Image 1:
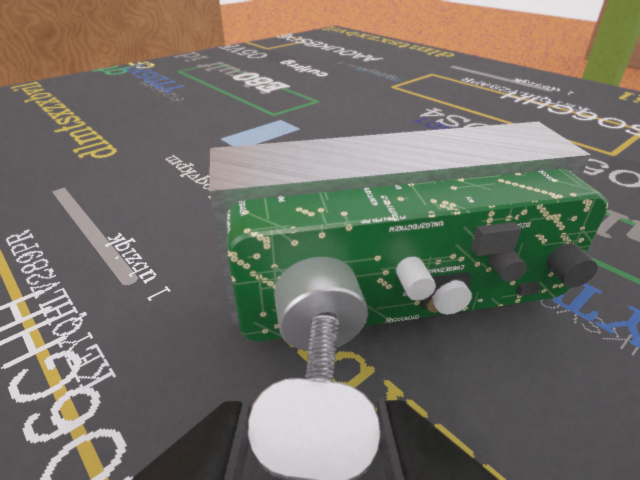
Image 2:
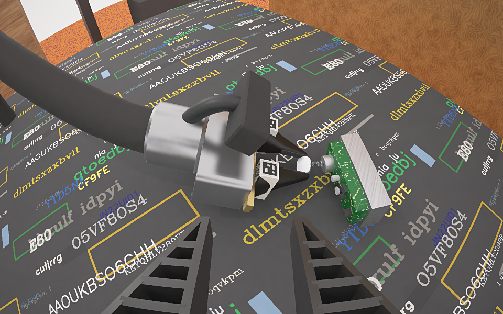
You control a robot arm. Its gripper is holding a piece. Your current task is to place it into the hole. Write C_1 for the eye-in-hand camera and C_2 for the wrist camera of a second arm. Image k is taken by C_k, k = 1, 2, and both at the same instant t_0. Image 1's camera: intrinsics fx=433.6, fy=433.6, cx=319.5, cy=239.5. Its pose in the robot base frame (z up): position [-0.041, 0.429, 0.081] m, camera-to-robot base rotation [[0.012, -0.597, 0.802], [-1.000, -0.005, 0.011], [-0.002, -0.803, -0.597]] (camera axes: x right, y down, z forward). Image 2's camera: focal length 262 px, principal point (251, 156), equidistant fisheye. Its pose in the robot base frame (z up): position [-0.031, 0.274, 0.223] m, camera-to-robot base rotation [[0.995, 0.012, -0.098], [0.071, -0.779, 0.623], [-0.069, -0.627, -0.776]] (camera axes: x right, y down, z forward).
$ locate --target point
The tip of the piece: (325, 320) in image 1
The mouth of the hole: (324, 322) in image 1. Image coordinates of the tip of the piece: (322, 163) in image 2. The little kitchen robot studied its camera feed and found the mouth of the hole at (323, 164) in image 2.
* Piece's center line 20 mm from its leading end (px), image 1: (312, 439)
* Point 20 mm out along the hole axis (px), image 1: (350, 420)
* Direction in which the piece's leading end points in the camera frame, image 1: [0.10, -0.82, 0.57]
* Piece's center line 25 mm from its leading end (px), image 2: (297, 166)
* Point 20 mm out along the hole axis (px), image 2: (303, 167)
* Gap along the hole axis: 1 mm
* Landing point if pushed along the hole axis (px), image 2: (323, 163)
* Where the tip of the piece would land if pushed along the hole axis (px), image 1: (324, 316)

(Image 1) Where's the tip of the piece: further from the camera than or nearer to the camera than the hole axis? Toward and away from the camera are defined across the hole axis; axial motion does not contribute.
Nearer

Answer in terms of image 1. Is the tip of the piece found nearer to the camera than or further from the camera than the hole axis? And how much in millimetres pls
Nearer, 2 mm

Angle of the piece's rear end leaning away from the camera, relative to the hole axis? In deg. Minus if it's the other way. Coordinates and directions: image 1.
+16

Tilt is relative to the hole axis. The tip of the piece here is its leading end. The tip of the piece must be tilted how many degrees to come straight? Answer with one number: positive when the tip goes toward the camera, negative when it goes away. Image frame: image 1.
-16°

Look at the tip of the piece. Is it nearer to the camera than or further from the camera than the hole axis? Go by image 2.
Nearer

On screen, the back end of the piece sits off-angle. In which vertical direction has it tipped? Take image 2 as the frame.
Up

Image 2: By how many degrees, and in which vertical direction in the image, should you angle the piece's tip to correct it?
3° up
